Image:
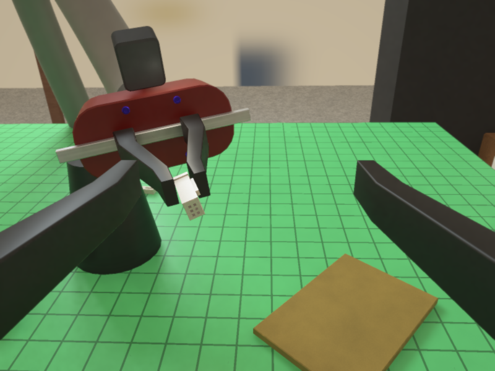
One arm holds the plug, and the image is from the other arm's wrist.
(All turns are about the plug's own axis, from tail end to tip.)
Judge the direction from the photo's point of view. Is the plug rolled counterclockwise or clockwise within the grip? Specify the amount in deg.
Counterclockwise, 10 deg

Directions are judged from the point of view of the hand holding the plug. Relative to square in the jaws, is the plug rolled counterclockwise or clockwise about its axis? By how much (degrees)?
Clockwise, 10 deg

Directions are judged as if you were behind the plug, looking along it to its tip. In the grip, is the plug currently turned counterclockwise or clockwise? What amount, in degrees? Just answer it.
Clockwise, 10 deg

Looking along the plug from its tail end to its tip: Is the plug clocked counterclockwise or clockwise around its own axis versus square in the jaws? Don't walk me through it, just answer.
Clockwise

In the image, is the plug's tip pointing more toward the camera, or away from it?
Toward
